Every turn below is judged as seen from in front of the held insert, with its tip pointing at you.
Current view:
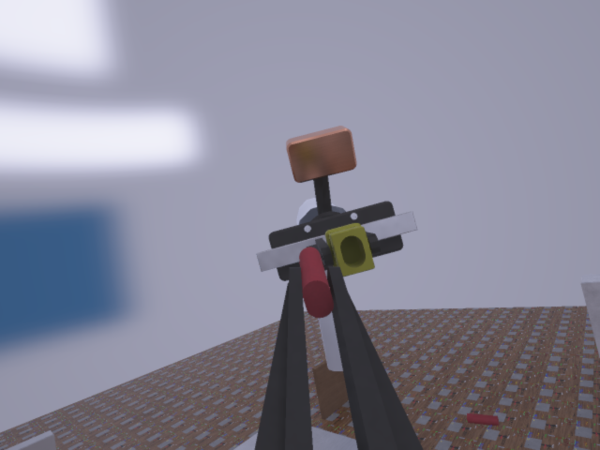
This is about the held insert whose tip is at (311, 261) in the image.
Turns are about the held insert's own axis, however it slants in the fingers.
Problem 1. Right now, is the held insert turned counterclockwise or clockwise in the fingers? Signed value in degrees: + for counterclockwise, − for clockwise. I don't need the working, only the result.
-15.3
